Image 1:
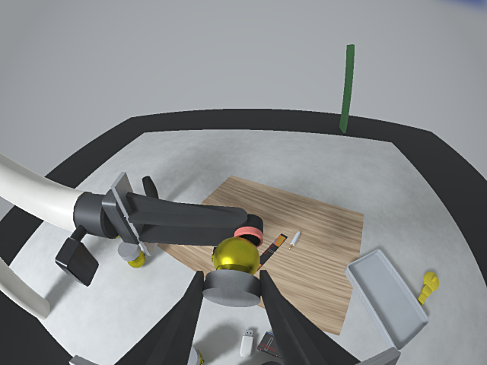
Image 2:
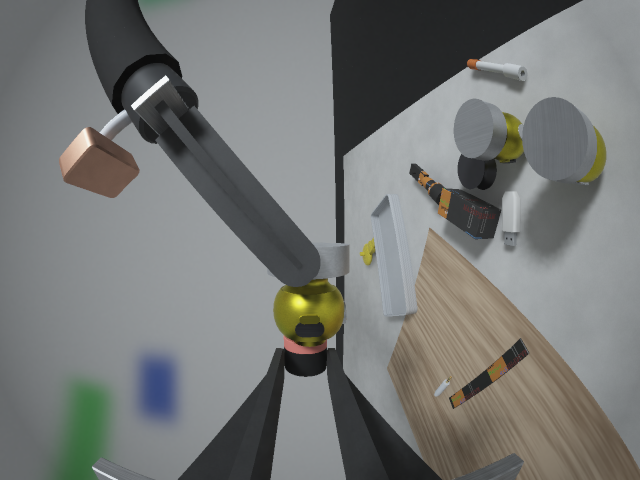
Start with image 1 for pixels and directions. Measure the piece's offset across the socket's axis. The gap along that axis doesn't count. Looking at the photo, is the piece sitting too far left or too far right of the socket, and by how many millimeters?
Too far left, 9 mm

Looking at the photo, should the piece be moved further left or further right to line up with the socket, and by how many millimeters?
Further right, 9 mm

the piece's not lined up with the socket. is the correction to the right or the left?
to the right

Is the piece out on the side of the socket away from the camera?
Yes
